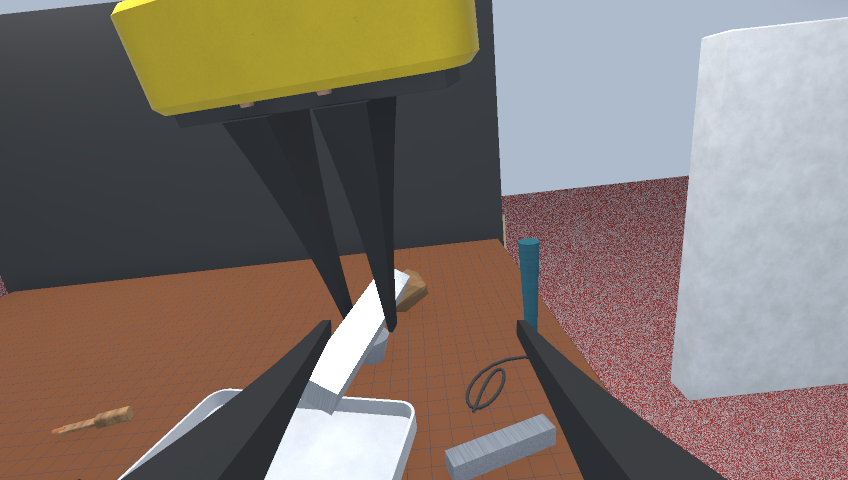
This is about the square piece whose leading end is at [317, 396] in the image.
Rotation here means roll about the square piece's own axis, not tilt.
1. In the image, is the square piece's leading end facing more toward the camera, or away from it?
Toward
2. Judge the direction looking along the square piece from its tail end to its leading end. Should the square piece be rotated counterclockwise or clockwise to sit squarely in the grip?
Clockwise
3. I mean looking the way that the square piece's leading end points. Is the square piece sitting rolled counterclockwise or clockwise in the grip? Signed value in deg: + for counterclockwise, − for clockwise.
28
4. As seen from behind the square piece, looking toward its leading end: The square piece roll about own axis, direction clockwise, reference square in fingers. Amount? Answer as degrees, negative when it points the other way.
-28
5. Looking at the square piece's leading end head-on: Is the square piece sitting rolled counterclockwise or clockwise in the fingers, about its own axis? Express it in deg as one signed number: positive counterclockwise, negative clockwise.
-28
